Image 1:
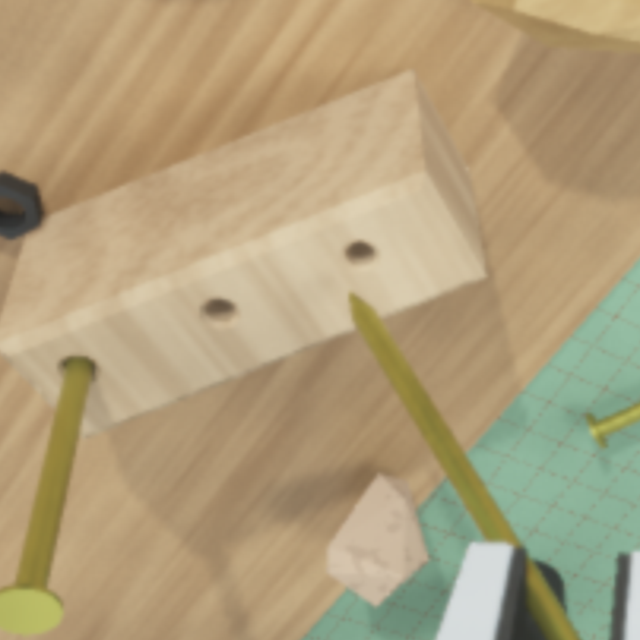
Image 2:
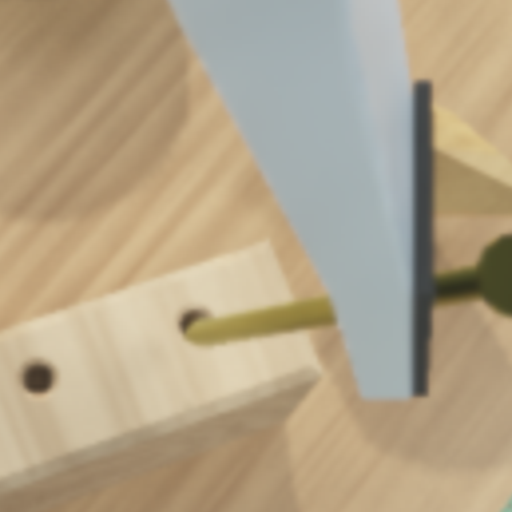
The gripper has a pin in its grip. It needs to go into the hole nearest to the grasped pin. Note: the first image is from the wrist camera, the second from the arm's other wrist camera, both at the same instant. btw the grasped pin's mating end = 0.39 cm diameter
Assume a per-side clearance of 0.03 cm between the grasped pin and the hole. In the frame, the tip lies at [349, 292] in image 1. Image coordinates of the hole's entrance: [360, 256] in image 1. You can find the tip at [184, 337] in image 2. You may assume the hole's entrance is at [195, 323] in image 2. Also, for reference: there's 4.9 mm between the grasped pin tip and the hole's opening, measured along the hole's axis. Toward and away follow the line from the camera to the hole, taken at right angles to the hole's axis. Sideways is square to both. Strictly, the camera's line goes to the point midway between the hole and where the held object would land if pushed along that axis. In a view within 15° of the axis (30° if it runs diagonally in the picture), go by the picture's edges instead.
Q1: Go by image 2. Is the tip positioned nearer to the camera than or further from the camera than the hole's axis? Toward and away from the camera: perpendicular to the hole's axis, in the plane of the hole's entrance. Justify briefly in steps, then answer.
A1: Image 2: tip at [184, 337], hole at [195, 323]
Image 1: tip at [349, 292], hole at [360, 256]
Let g be the gap along the axis, d the offset away from image 2's camera, and s the offset to the right in image 2
s ≈ -0.7 mm
In image 2 it looks -2.5 mm out along the axis: 0.27 g + 0.96 d + 0.01 s = -2.5
In image 1 it looks 5.6 mm out along the axis: 0.54 g - 0.81 d + 0.25 s = 5.6
Solving: g = 4.8 mm, d = -3.9 mm
Answer: nearer

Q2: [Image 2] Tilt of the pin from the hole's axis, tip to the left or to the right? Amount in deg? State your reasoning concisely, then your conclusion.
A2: Tip at [184, 337]
50 mm back along its center line: [362, 304]
If it were straight, that would be at [227, 232]
The difference has a component of 154.1 px to the right
At about 8.64 px/mm, that's 154.1 / 8.64 = 17.8 mm
Its back end leans asin(17.8 / 50) = 21° that way, so its tip points to the left
Answer: left, 21 degrees

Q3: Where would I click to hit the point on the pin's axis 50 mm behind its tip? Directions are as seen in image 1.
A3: [485, 511]

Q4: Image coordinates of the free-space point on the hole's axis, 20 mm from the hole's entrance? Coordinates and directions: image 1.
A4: [363, 328]

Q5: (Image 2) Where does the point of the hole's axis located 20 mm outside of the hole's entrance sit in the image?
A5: [210, 286]

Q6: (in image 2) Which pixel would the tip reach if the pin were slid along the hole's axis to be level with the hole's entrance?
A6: [180, 345]

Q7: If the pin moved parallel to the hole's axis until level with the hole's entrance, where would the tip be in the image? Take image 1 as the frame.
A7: [349, 275]
